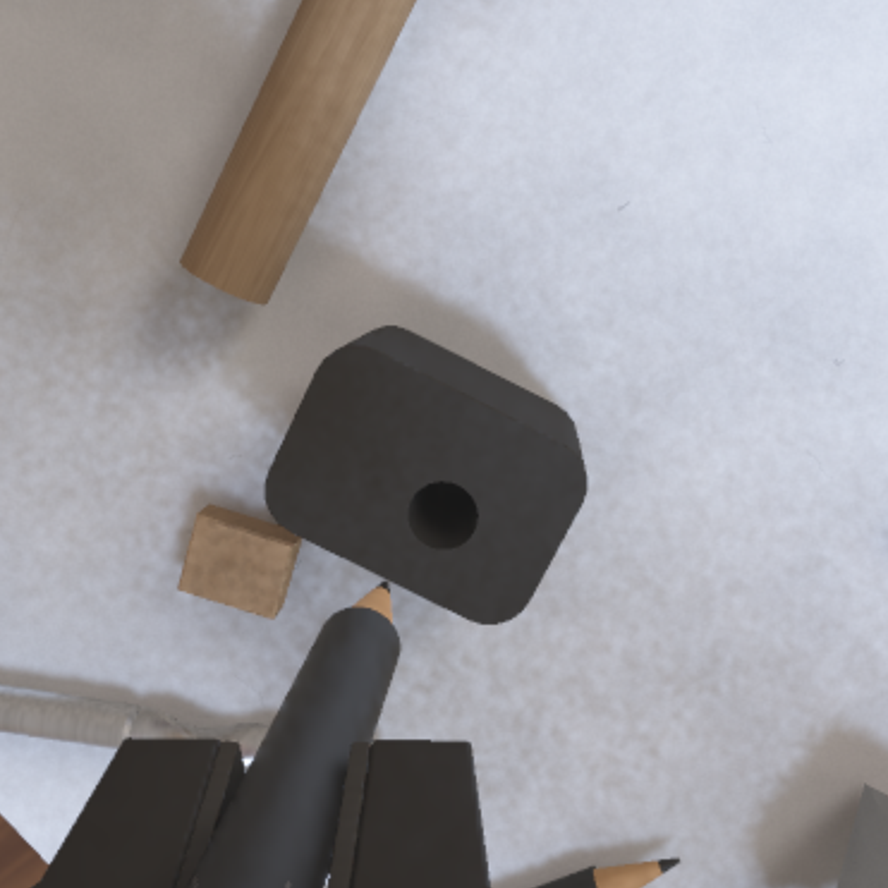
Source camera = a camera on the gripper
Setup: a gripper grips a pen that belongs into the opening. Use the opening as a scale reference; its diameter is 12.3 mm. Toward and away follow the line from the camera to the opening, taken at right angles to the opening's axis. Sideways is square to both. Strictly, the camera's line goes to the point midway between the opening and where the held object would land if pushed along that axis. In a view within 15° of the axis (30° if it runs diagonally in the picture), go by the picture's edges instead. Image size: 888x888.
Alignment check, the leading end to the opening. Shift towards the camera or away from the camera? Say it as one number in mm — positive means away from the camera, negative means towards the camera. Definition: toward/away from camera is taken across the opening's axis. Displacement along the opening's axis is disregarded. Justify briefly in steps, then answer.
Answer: Leading end at x=385, y=584, opening at x=442, y=515
Gap along the axis ≈ 33.9 mm
Pushed straight in, it lands at x=414, y=516
Its miss has a component of 11.2 px away from the camera
Scale that way ≈ 5.52 px/mm
Offset = 11.2 / 5.52 = 2.0 mm
So: -2.0
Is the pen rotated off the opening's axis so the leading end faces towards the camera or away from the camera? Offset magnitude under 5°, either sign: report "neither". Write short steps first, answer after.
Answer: If it were straight, the pen would be seen about 22° from end-on
It's seen about 25° from end-on
Its back end leans 25 - 22 = 3° away from the camera, so its leading end points towards the camera
So: neither
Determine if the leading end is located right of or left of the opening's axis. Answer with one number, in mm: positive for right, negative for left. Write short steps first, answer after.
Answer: Leading end at x=385, y=584, opening at x=442, y=515
Gap along the axis ≈ 33.9 mm
Pushed straight in, it lands at x=414, y=516
Its miss has a component of 26.2 px left
Scale that way ≈ 5.74 px/mm
Offset = 26.2 / 5.74 = 4.6 mm
So: -4.6
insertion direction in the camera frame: [0.05, -0.18, 0.98]
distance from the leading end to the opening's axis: 5.0 mm
